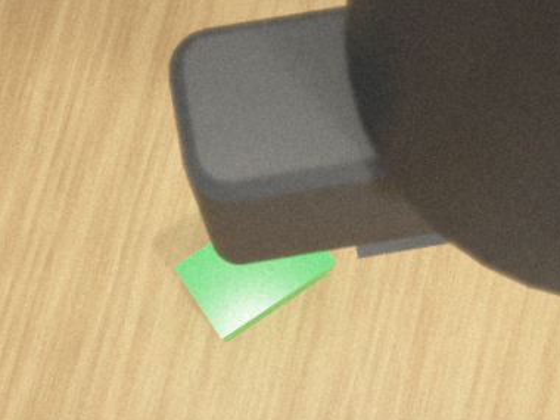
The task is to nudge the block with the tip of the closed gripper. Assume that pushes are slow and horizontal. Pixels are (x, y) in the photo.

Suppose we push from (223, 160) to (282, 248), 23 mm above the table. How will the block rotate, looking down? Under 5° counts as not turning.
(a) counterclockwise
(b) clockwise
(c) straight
b
